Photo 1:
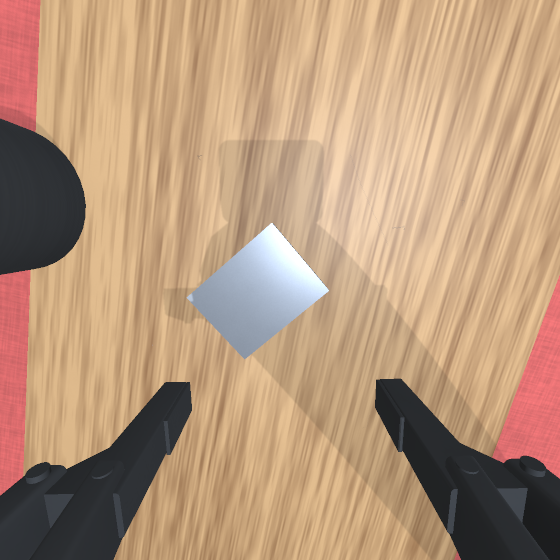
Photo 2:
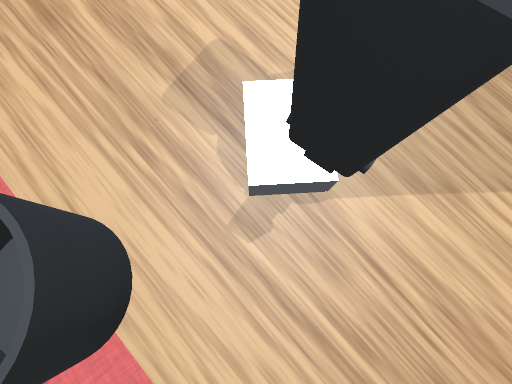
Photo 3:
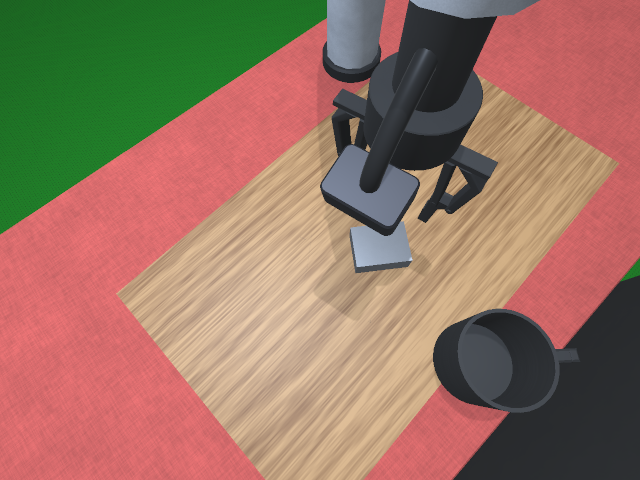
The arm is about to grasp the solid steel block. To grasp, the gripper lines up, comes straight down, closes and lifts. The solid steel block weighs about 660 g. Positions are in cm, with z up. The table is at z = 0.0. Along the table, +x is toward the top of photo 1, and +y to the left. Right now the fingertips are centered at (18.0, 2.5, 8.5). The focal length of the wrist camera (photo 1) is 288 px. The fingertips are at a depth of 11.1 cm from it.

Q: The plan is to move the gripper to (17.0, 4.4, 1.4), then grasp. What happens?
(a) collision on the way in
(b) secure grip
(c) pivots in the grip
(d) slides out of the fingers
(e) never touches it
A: d
